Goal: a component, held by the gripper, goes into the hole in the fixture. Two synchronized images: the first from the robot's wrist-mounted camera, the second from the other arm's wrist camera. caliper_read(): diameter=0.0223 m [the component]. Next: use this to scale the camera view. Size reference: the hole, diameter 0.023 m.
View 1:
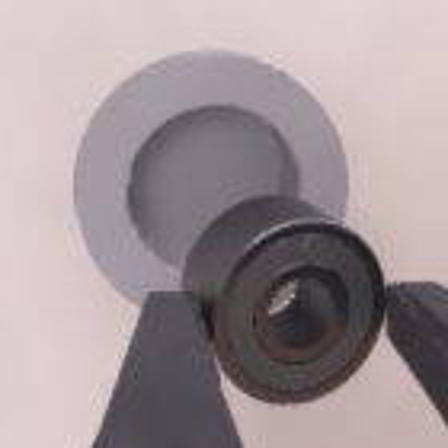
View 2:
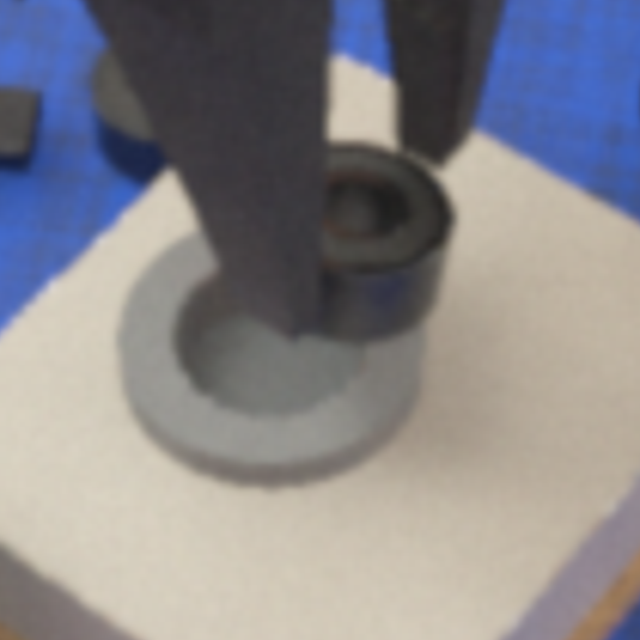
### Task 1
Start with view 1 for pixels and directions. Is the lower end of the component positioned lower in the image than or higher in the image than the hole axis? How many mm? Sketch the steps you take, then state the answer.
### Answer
Leading end at [265, 283], hole at [214, 192]
Gap along the axis ≈ 13.3 mm
Pushed straight in, it lands at [243, 248]
Its miss has a component of 57.2 px toward the bottom of the picture
Scale that way ≈ 7.33 px/mm
Offset = 57.2 / 7.33 = 7.8 mm
Answer: 7.8 mm lower
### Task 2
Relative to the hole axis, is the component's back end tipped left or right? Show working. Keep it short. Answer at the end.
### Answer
Leading end at [265, 283]
10 mm back along its center line: [301, 312]
If it were straight, that would be at [284, 313]
The difference has a component of 16.8 px right
At about 8.54 px/mm, that's 16.8 / 8.54 = 2.0 mm
Its back end leans asin(2.0 / 10) = 12° that way, so its leading end points left
Answer: Right
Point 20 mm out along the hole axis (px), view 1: [246, 239]
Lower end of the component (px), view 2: [344, 273]
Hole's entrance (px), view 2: [271, 333]
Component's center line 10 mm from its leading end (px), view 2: [355, 206]
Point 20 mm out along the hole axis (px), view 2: [266, 225]
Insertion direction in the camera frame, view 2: [0.02, 0.49, 0.87]
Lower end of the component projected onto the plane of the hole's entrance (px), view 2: [343, 343]
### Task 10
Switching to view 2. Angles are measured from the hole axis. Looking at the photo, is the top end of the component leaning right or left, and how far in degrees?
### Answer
Right, 7°
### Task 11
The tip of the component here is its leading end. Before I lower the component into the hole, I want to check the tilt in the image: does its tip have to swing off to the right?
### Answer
Yes
